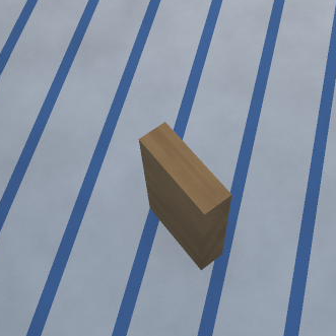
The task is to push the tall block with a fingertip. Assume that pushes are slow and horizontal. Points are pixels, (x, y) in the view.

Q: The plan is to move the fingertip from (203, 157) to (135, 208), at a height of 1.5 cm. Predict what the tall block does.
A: It slides, and turns counterclockwise by about 55° (seen from above).
